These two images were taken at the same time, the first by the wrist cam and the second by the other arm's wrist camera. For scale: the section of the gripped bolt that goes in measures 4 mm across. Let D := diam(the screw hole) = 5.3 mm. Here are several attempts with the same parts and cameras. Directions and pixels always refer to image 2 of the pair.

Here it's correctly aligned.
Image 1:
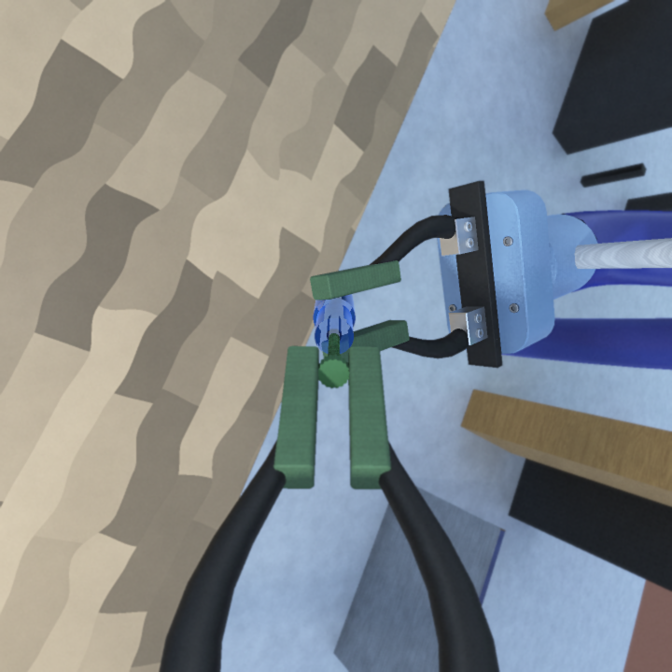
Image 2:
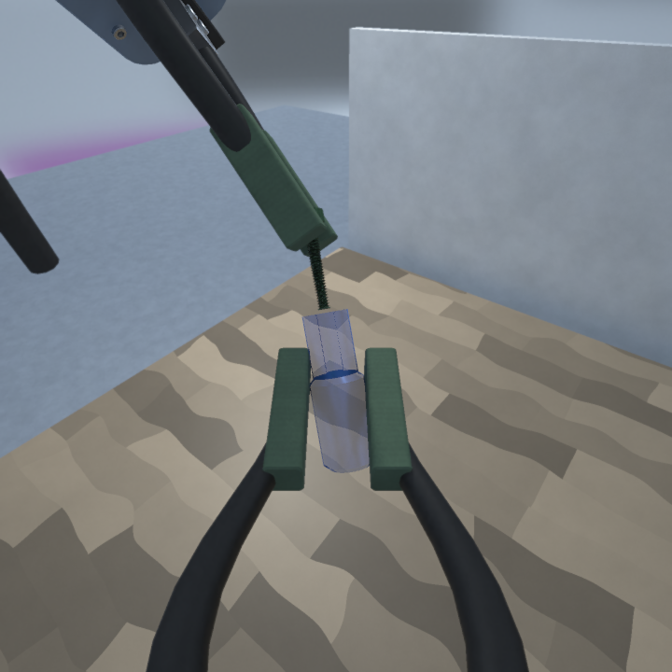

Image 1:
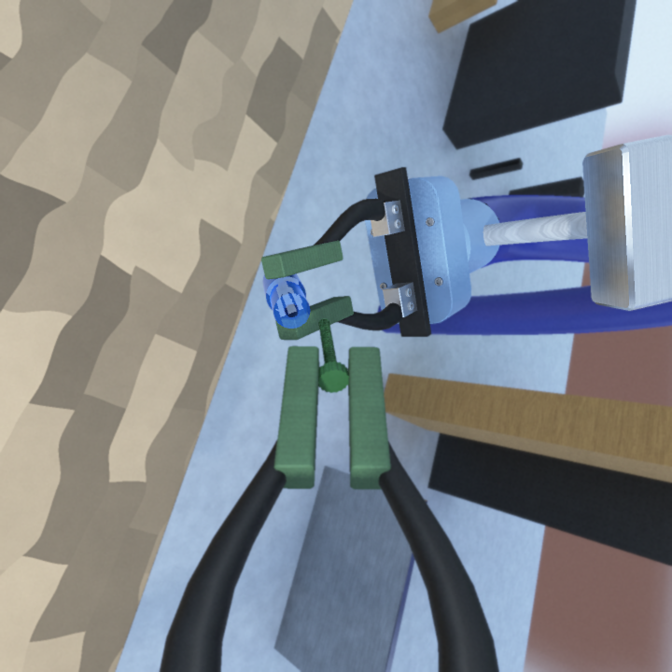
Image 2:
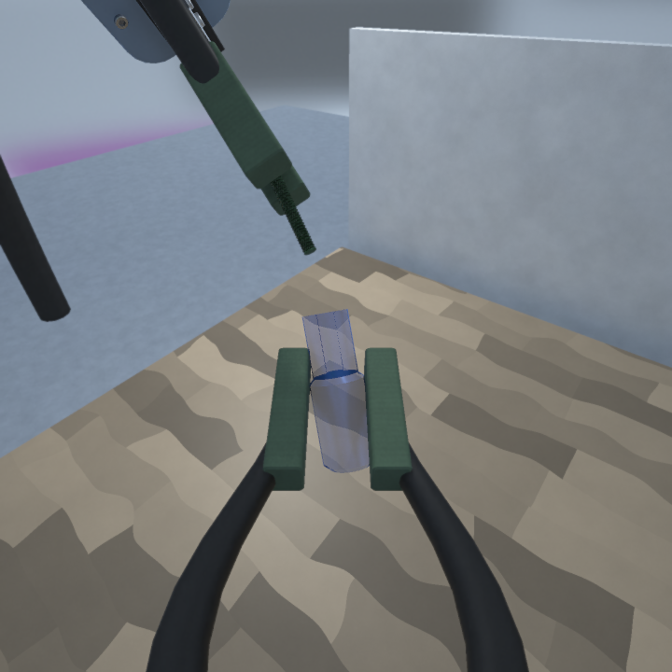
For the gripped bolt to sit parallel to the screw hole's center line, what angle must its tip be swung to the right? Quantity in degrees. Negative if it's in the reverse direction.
-15
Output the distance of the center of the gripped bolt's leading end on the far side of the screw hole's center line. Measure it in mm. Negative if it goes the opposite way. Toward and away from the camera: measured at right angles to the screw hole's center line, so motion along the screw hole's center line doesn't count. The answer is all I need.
-9.2
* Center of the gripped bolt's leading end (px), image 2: (310, 252)
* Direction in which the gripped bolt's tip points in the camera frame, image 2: [0.43, 0.90, -0.09]

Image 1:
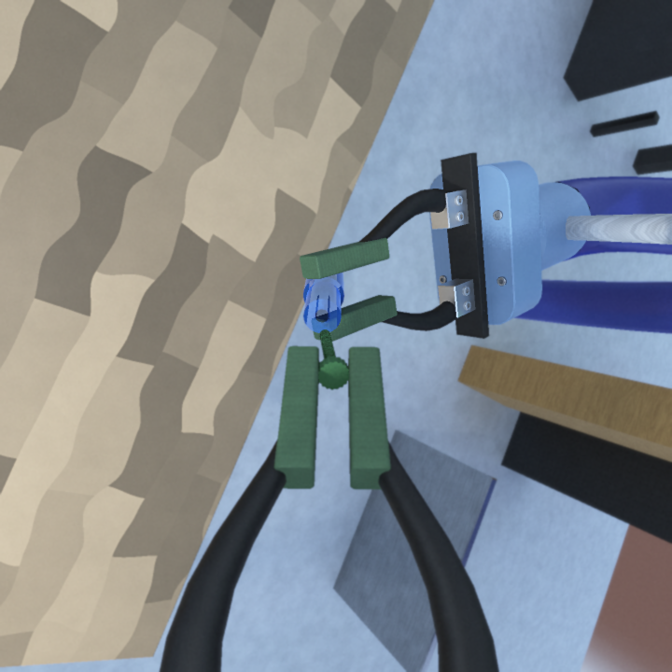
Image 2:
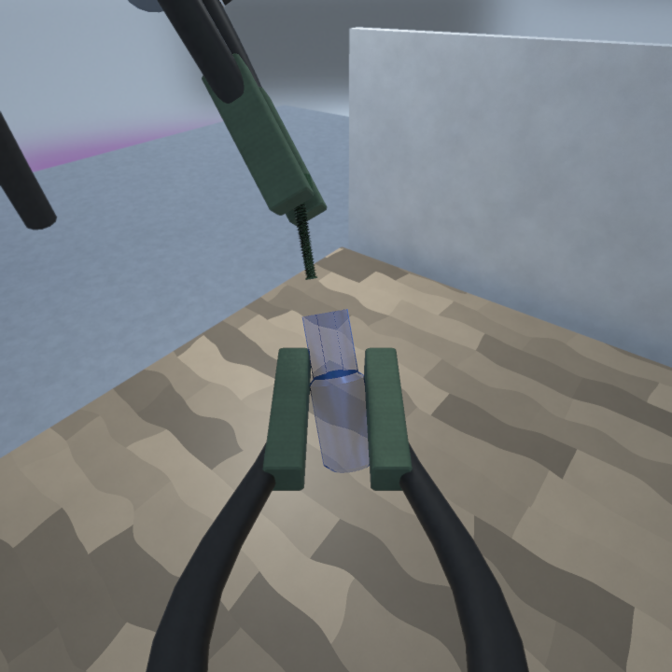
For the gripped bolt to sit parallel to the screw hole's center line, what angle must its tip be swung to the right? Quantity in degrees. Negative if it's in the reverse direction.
0
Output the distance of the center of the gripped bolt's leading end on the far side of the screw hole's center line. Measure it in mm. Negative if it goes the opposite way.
-0.8
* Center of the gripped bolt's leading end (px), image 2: (311, 278)
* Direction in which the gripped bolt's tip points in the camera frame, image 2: [0.16, 0.97, 0.16]
